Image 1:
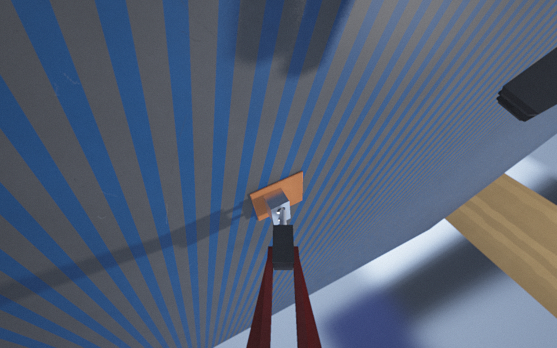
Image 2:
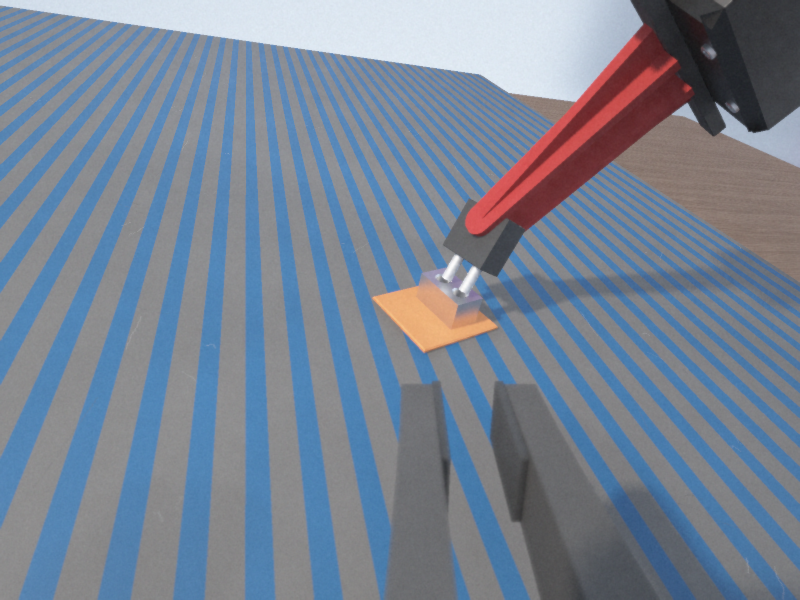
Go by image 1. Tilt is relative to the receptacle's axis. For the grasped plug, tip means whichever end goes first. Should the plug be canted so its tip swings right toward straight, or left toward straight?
Left

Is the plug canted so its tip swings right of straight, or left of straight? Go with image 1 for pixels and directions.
Right

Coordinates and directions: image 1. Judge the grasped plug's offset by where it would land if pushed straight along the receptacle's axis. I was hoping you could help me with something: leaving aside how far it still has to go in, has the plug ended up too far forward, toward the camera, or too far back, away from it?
forward

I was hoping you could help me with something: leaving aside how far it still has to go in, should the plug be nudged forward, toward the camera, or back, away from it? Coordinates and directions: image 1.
back
